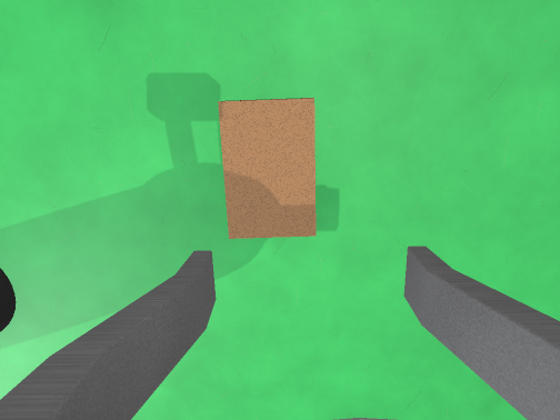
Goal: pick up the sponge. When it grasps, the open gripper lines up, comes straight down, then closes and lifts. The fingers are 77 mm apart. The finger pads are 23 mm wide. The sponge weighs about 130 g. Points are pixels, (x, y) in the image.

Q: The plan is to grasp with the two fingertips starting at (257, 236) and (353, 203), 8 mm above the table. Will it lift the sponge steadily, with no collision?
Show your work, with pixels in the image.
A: Way in: a finger hits the sponge at (248, 234).
Answer: No
